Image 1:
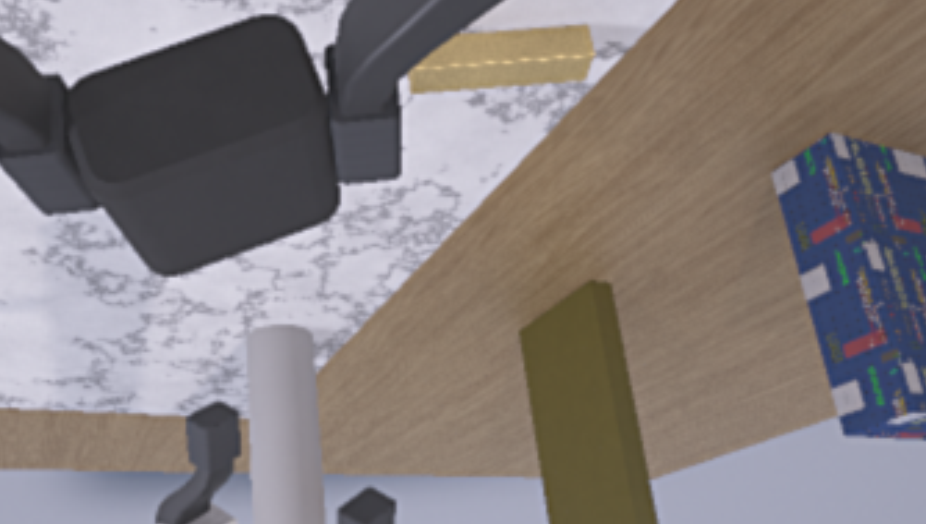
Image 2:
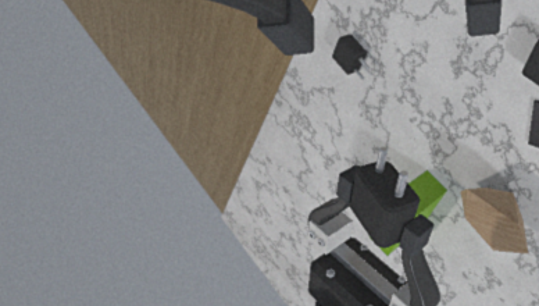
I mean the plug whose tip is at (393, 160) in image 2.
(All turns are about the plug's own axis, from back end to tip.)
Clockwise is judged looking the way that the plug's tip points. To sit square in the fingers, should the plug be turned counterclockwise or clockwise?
Clockwise

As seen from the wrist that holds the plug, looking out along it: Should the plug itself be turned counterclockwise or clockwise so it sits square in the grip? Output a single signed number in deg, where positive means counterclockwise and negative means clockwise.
-15.4

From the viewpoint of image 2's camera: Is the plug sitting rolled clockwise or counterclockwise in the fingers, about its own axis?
Clockwise
